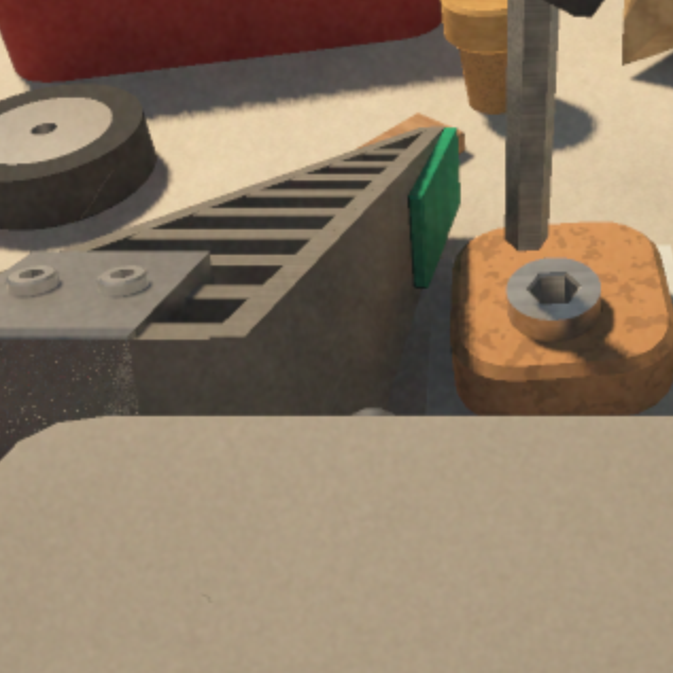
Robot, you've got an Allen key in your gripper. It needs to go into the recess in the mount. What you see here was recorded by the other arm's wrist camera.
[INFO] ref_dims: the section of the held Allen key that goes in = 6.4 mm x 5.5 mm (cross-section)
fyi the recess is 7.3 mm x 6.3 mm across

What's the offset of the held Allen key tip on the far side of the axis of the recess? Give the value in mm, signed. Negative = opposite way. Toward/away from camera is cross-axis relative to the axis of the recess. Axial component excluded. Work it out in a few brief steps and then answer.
Bottom at (526, 239), recess at (553, 287)
Gap along the axis ≈ 7.8 mm
Pushed straight in, it lands at (528, 281)
Its miss has a component of 7.7 px away from the camera
Scale that way ≈ 4.42 px/mm
Offset = 7.7 / 4.42 = 1.7 mm
=> 1.7

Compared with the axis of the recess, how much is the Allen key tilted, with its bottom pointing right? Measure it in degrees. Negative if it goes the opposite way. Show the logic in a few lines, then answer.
Bottom at (526, 239)
30 mm back along its center line: (532, 60)
If it were straight, that would be at (516, 54)
The difference has a component of 15.5 px right
At about 7.92 px/mm, that's 15.5 / 7.92 = 2.0 mm
Its rear end leans asin(2.0 / 30) = 4° that way, so its bottom points left
=> -4

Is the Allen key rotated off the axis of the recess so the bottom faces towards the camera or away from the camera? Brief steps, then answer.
If it were straight, the Allen key would be seen about 52° from end-on
It's seen about 49° from end-on
Its rear end leans 52 - 49 = 3° towards the camera, so its bottom points away from the camera
=> away

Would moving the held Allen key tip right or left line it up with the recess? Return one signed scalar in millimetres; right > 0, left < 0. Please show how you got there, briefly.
Bottom at (526, 239), recess at (553, 287)
Gap along the axis ≈ 7.8 mm
Pushed straight in, it lands at (528, 281)
Its miss has a component of 24.9 px left
Scale that way ≈ 6.74 px/mm
Offset = 24.9 / 6.74 = 3.7 mm
=> 3.7

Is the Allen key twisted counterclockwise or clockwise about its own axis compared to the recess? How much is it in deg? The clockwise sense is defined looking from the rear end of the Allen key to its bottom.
5° counterclockwise
